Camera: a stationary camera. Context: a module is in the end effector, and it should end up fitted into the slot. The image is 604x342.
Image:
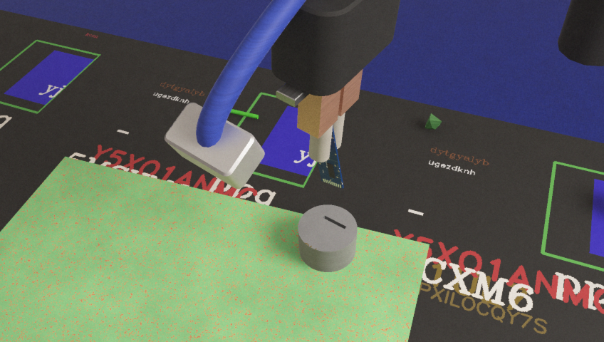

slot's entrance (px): (334, 222)
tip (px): (332, 184)
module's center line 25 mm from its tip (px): (328, 161)
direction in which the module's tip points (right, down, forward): [0.17, 0.73, 0.66]
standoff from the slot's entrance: 46.5 mm
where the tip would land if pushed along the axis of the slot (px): (331, 220)
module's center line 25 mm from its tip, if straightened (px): (332, 162)

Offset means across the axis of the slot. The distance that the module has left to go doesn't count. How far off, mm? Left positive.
2.3 mm

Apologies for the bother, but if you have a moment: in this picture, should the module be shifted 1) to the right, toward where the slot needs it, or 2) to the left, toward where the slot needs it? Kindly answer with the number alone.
1

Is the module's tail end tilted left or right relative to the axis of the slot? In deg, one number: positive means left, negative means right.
9

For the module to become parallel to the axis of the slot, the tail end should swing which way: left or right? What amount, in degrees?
right, 9°

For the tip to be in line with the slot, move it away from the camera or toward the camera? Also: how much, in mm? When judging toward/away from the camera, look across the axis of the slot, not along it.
toward, 1.6 mm
